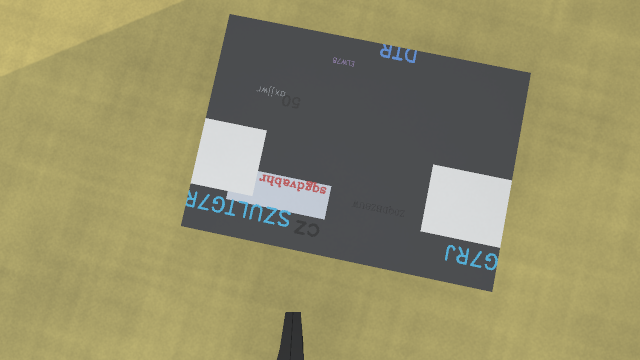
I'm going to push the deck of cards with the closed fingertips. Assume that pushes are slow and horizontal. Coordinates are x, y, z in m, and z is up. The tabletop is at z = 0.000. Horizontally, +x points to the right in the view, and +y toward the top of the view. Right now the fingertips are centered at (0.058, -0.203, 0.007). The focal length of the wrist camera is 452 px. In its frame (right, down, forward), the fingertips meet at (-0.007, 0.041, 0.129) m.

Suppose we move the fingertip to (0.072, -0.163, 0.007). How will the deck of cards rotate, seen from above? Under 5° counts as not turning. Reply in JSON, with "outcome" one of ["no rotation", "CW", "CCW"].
{"outcome": "no rotation"}

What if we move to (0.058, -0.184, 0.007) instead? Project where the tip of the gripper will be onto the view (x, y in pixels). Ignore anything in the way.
(295, 259)
